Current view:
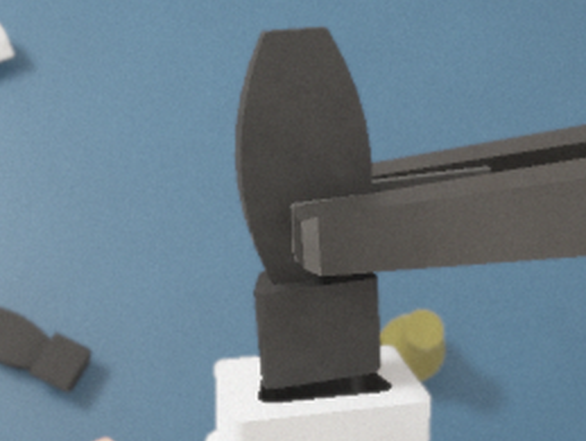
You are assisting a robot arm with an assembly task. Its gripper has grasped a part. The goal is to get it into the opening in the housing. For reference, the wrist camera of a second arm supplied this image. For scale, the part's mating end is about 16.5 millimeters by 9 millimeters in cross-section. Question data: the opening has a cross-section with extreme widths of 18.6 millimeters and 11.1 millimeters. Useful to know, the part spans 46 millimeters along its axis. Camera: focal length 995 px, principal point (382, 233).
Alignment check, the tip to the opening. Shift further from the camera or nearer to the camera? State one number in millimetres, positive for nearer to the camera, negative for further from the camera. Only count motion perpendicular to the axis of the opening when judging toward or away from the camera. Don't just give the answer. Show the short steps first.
Tip at (317, 368), opening at (320, 380)
Gap along the axis ≈ 1.9 mm
Pushed straight in, it lands at (316, 380)
Its miss has a component of 0.2 px nearer to the camera
Scale that way ≈ 3.17 px/mm
Offset = 0.2 / 3.17 = 0.1 mm
Answer: -0.1

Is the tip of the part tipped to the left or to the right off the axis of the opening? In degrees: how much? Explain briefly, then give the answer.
Tip at (317, 368)
30 mm back along its center line: (302, 154)
If it were straight, that would be at (319, 153)
The difference has a component of 16.6 px to the left
At about 7.83 px/mm, that's 16.6 / 7.83 = 2.1 mm
Its rear end leans asin(2.1 / 30) = 4° that way, so its tip points to the right
Answer: 4° right

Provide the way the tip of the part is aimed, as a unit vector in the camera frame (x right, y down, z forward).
[0.04, 0.95, 0.30]
